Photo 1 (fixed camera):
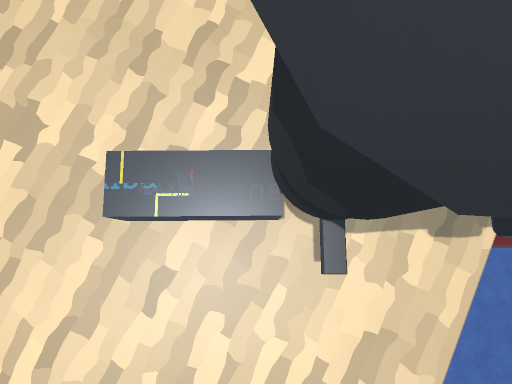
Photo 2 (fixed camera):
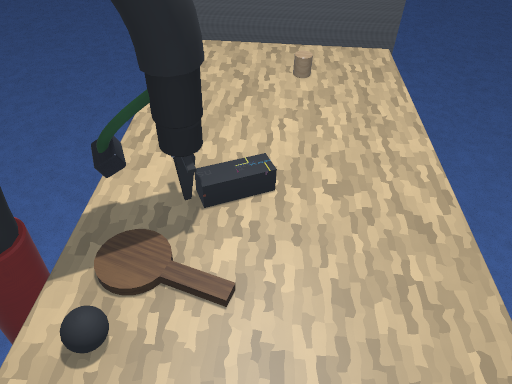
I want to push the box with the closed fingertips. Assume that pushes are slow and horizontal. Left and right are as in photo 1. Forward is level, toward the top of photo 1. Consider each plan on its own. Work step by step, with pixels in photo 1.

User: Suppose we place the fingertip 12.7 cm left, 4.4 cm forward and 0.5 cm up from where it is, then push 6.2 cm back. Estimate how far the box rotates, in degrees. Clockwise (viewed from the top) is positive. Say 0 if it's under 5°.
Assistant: Center of mass: (198, 188)
Path: (131, 131) to (126, 215)
Looking along the push, its line passes 5.2 cm right of the center of mass.
Pushing on the right turns it counterclockwise.
Answer: -35

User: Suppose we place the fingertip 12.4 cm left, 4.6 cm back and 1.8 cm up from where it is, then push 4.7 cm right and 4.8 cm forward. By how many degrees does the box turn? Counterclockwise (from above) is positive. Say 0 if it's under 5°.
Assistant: Center of mass: (198, 188)
Path: (121, 255) to (194, 184)
Looking along the push, its line passes 0.2 cm left of the center of mass.
The fingertip meets that side 45° from head-on, so it slides along it, and the force ends up left of the center of mass.
That turns it clockwise.
Answer: -11

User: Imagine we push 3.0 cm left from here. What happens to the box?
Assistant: Center of mass: (198, 188)
Path: (303, 190) to (262, 191)
The line of the push goes through the center of mass.
That leaves almost no lever to turn it.
Answer: It slides along with almost no turn.

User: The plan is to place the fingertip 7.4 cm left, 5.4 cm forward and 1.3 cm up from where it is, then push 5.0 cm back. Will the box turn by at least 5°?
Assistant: Center of mass: (198, 188)
Path: (201, 113) to (200, 181)
Looking along the push, its line passes 0.1 cm left of the center of mass.
That leaves almost no lever to turn it.
Answer: No.

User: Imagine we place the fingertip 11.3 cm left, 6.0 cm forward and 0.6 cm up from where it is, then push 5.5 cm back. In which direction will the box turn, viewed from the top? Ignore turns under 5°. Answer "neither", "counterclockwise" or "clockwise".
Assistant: Center of mass: (198, 188)
Path: (150, 109) to (147, 182)
Looking along the push, its line passes 3.8 cm right of the center of mass.
Pushing on the right turns it counterclockwise.
Answer: counterclockwise
